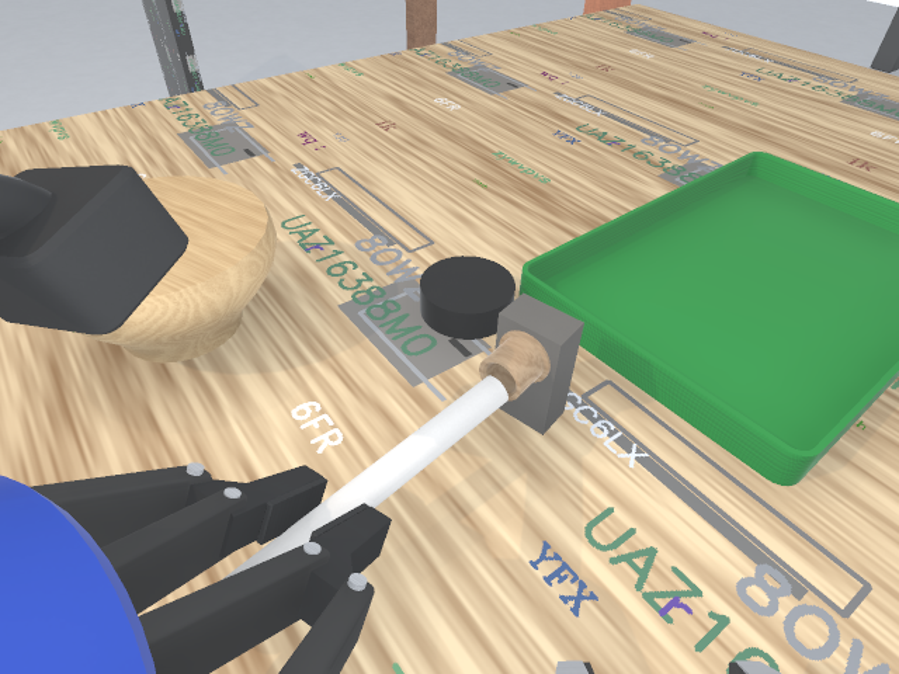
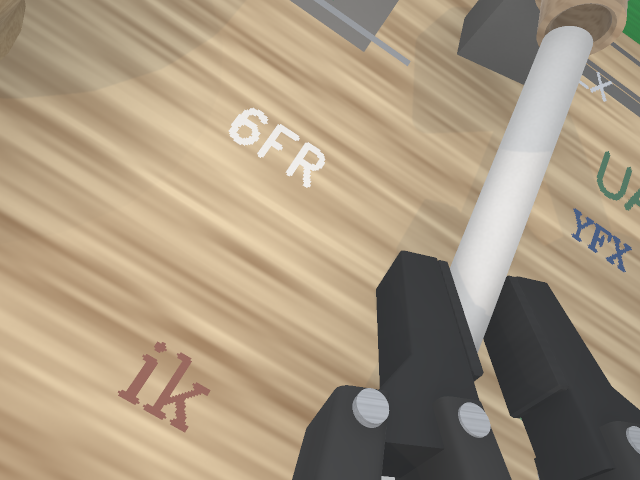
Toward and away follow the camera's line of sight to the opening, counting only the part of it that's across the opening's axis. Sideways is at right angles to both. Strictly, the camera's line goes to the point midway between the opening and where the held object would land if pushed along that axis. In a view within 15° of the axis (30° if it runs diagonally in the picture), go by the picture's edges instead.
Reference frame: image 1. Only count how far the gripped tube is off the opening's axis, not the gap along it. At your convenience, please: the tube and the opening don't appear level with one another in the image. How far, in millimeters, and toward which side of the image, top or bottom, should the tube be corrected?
Toward the top, 1.8 mm

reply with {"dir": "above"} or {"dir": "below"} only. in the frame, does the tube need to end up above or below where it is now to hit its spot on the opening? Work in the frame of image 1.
{"dir": "above"}

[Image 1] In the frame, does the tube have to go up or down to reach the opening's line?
It has to go up in the frame.

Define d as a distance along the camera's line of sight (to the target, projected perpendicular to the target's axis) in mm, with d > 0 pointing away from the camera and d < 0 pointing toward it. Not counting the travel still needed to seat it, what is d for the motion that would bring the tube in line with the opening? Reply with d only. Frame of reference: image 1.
-3.3

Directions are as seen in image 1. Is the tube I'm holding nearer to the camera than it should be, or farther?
It's farther than it should be.

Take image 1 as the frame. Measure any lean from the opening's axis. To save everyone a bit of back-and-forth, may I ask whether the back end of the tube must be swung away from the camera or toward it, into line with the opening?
Toward

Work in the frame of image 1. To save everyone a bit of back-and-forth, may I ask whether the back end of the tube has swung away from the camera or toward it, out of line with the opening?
Away
